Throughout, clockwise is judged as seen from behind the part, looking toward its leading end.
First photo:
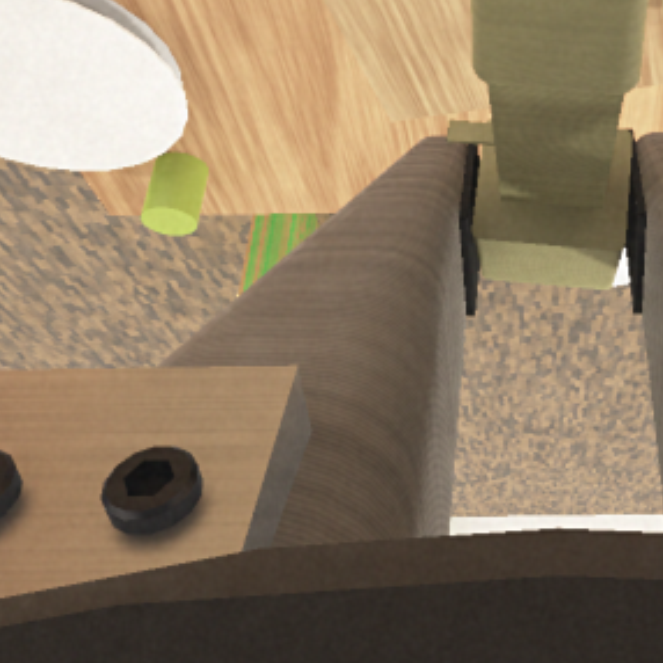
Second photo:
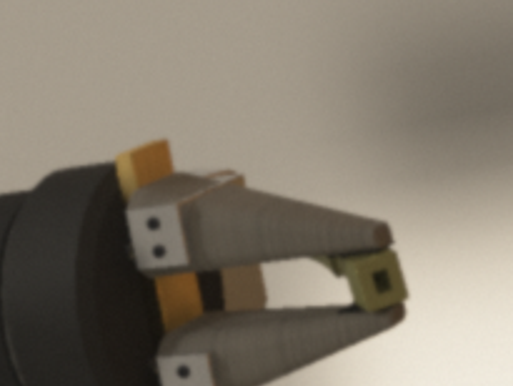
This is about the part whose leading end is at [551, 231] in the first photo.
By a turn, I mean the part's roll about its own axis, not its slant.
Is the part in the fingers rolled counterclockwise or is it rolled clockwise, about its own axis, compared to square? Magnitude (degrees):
clockwise, 6°
